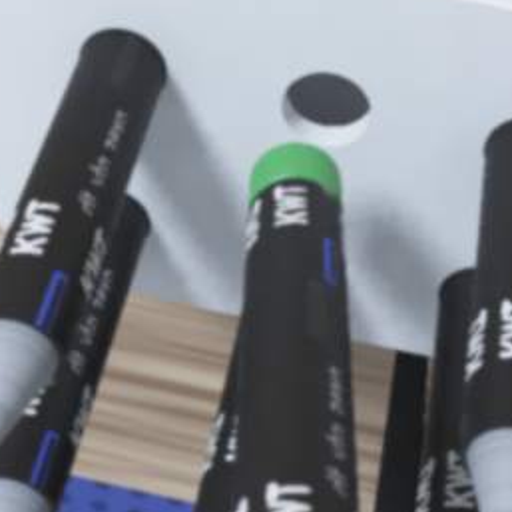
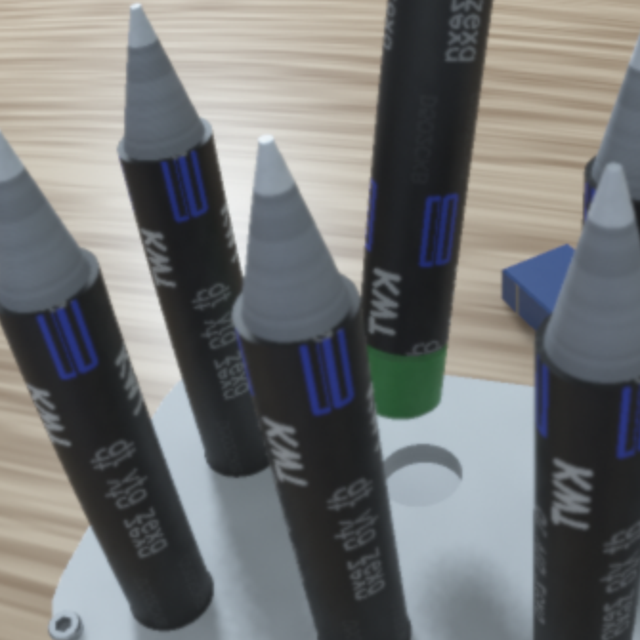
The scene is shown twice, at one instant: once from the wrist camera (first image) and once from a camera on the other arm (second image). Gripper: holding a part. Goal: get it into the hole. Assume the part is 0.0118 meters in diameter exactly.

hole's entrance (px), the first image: (326, 109)
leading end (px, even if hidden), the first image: (295, 180)
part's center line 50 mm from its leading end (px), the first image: (295, 417)
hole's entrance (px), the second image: (420, 474)
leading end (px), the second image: (397, 399)
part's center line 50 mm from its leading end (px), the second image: (436, 30)
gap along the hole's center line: 15.1 mm
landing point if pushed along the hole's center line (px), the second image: (406, 474)
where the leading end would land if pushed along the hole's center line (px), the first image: (311, 109)
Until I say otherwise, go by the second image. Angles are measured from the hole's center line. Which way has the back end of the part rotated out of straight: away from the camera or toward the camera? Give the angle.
Away from the camera, 10°
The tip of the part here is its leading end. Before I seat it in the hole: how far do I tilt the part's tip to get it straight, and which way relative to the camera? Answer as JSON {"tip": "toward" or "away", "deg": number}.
{"tip": "away", "deg": 10}
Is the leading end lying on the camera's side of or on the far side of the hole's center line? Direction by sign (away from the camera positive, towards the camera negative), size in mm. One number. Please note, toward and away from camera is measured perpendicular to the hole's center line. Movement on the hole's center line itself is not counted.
0.3
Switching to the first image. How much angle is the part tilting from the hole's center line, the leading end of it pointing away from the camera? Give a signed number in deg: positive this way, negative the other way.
13
